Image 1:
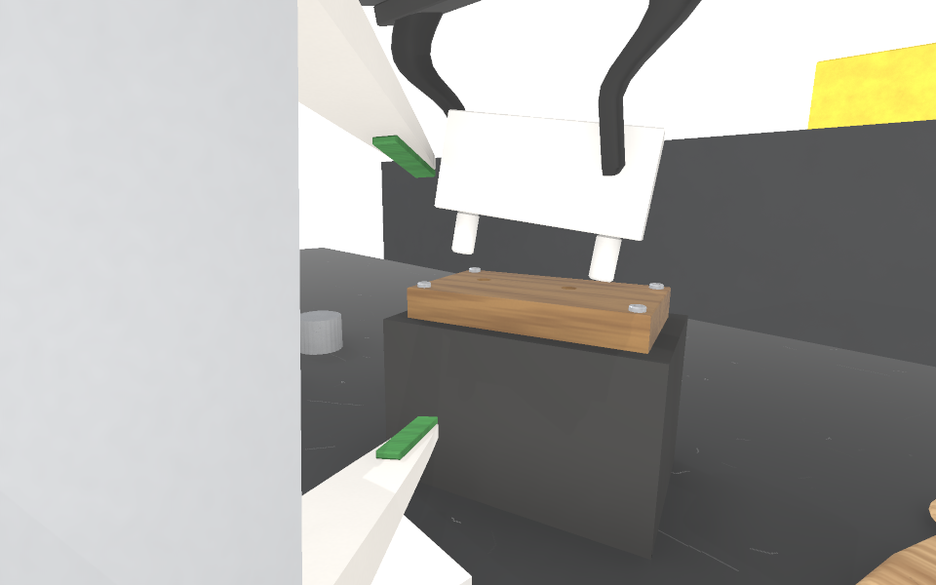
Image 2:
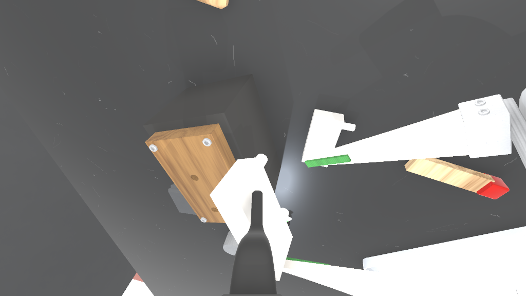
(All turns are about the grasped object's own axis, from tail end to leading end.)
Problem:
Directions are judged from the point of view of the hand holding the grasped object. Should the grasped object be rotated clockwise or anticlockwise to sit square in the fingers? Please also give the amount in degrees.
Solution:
23° clockwise
